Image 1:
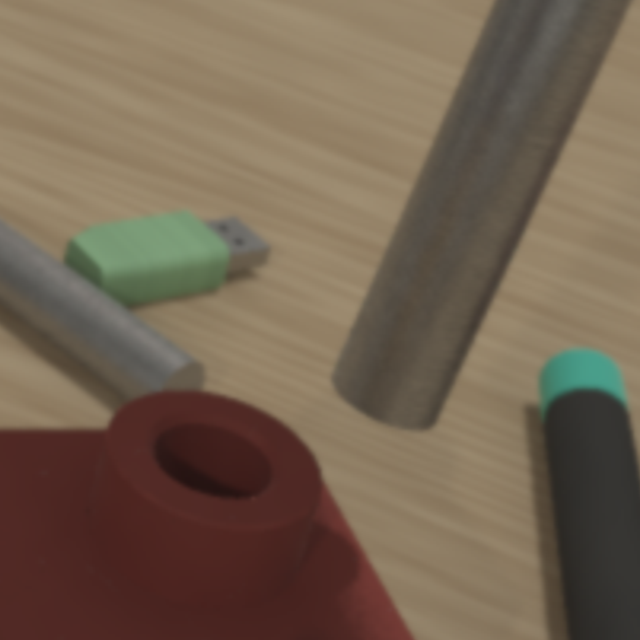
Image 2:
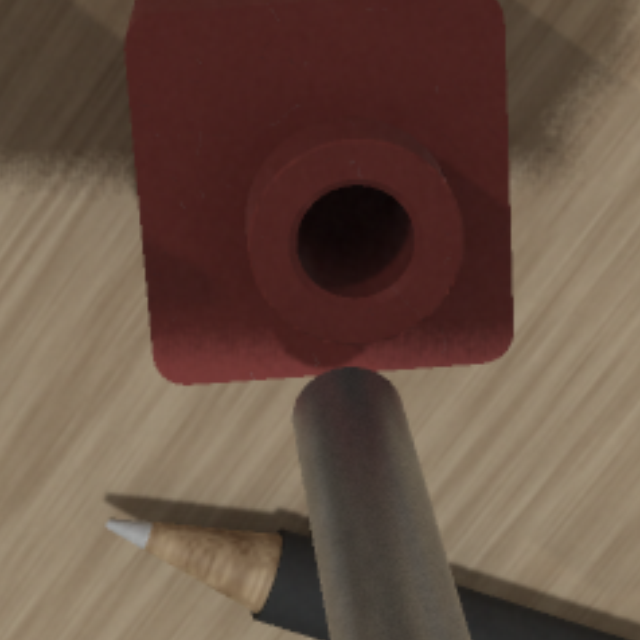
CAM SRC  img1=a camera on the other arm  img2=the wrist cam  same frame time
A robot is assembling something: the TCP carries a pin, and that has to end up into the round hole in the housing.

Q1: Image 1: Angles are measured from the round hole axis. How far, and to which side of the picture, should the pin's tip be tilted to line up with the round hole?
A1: 6° to the right
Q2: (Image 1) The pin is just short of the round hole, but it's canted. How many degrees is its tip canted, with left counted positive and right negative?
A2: +6°
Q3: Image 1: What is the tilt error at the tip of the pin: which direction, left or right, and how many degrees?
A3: Left, 6°
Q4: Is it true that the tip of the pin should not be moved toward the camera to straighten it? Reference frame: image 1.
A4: Yes
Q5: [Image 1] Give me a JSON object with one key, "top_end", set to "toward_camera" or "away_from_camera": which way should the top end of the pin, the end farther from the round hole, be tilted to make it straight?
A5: {"top_end": "toward_camera"}
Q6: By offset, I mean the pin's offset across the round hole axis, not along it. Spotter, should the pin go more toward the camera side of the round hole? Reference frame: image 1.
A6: Yes
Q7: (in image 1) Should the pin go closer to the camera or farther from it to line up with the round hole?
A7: Closer
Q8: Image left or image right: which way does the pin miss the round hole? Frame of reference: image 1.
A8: Image right
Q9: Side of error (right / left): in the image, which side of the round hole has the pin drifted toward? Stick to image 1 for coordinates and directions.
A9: Right
